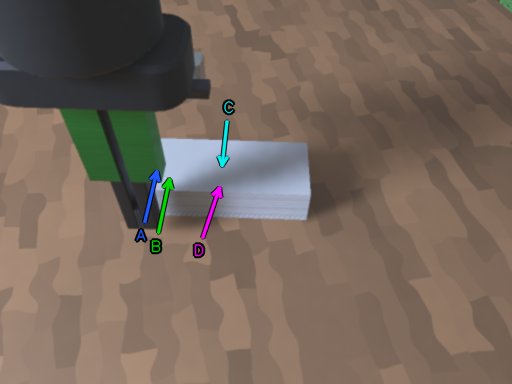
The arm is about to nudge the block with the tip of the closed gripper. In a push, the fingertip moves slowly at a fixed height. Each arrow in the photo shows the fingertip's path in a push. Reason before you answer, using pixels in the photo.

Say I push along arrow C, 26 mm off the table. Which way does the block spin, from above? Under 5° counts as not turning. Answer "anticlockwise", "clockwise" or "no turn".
Center of mass: [222, 178]
Path: [226, 121] to [222, 165]
The line of the push goes through the center of mass.
That leaves almost no lever to turn it.
Answer: no turn
